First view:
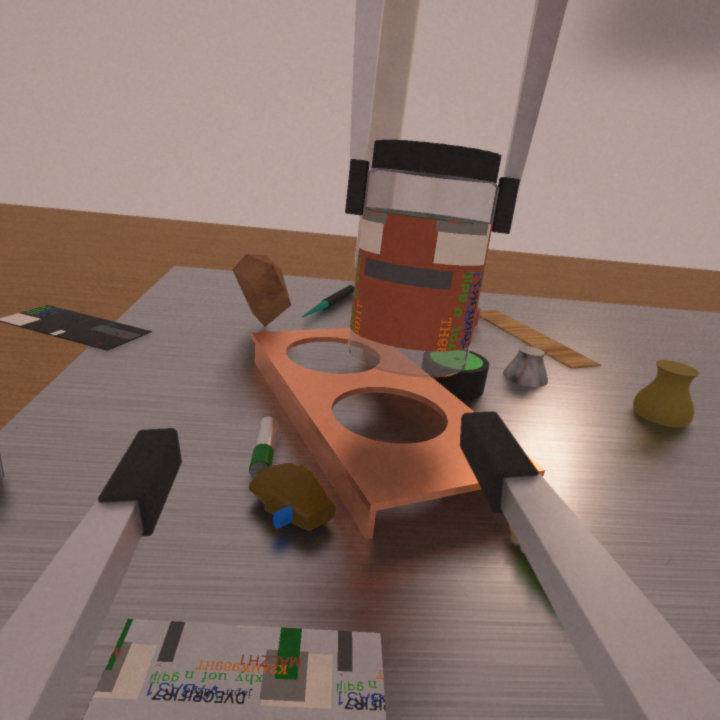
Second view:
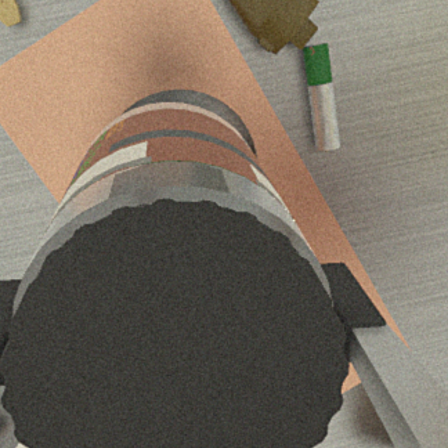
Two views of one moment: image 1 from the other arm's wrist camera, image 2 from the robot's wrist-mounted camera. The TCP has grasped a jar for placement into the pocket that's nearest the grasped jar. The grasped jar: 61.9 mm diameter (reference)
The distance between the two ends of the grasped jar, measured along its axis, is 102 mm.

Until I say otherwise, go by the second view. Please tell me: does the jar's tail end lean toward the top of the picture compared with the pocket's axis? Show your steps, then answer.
Leading end at (170, 191)
50 mm back along its center line: (173, 253)
If it were straight, that would be at (172, 237)
The difference has a component of 16.7 px toward the bottom of the picture
At about 3.69 px/mm, that's 16.7 / 3.69 = 4.5 mm
Its tail end leans asin(4.5 / 50) = 5° that way, so its leading end points toward the top of the picture
Final answer: no
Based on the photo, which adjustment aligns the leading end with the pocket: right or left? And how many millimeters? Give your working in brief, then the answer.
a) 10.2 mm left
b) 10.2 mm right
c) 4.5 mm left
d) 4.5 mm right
Leading end at (170, 191), pocket at (180, 169)
Gap along the axis ≈ 32.2 mm
Pushed straight in, it lands at (169, 173)
Its miss has a component of 11.4 px left
Scale that way ≈ 2.51 px/mm
Offset = 11.4 / 2.51 = 4.5 mm
Final answer: d
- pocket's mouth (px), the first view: (389, 412)
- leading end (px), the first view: (406, 358)
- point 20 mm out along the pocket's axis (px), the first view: (394, 379)
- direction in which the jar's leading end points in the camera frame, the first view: [-0.12, 0.95, 0.30]
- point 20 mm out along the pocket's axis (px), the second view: (182, 180)
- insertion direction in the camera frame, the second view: [-0.09, -0.27, 0.96]
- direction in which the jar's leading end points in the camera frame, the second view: [-0.08, -0.35, 0.93]
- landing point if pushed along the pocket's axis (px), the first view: (398, 412)
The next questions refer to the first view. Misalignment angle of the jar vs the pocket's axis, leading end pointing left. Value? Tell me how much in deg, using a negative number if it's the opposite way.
0
